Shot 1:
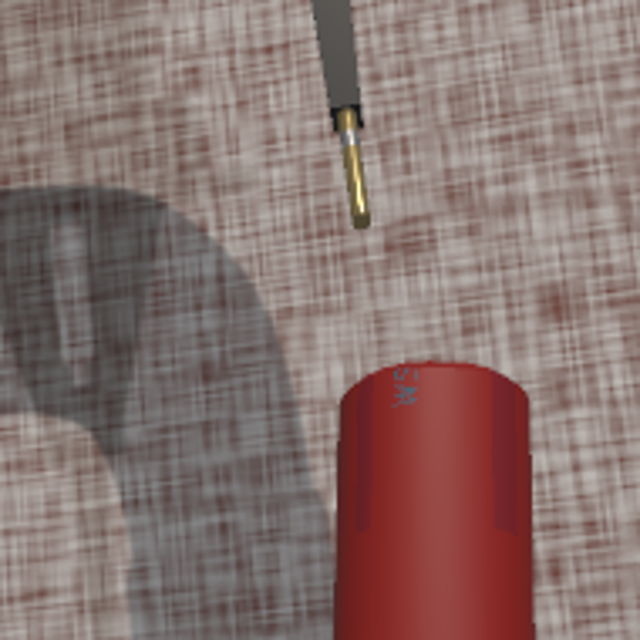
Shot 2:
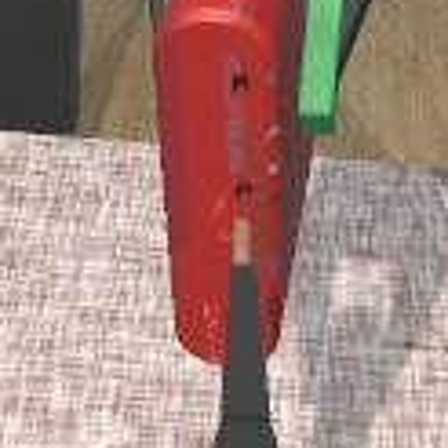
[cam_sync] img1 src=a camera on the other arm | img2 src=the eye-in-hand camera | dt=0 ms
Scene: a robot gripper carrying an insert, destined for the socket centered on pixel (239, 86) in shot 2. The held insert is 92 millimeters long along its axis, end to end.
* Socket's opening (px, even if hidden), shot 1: [393, 411]
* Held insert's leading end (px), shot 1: [361, 221]
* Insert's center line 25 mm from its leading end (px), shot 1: [334, 23]
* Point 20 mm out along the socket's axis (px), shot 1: [395, 239]
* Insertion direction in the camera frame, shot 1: [-0.03, 0.96, -0.28]
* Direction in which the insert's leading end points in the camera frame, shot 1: [0.12, 0.98, -0.19]
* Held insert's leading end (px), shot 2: [241, 229]
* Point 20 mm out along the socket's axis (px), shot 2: [220, 163]
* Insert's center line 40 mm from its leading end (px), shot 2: [243, 404]
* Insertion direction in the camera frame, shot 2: [0.20, -0.72, 0.67]
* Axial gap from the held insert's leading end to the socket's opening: 26 mm
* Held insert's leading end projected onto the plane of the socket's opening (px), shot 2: [265, 124]
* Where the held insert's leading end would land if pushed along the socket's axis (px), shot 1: [357, 438]

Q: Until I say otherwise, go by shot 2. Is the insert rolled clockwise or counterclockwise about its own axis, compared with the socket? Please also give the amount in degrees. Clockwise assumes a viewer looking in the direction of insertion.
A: Can't tell exactly from this view: probably between 17 degrees clockwise and 21 degrees counterclockwise. I'd look again from closer, or from another side.

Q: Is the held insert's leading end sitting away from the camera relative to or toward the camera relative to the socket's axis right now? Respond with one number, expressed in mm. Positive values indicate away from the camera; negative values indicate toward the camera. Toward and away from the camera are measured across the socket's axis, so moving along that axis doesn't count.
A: +5

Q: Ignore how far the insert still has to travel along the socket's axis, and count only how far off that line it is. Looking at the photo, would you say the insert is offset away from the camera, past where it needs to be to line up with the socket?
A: Yes

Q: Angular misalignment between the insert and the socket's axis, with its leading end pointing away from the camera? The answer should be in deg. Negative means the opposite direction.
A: +8

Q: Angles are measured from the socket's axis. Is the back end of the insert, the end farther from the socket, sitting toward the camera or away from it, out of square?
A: Toward the camera

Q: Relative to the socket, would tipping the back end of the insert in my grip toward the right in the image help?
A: No

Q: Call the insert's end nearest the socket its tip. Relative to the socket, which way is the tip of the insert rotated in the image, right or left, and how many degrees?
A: Left, 7 degrees

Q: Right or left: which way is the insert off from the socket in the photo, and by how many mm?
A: Right, 5 mm

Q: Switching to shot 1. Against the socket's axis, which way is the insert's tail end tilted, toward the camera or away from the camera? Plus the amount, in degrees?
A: Toward, 6 degrees

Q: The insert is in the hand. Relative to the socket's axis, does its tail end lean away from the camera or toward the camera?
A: Toward
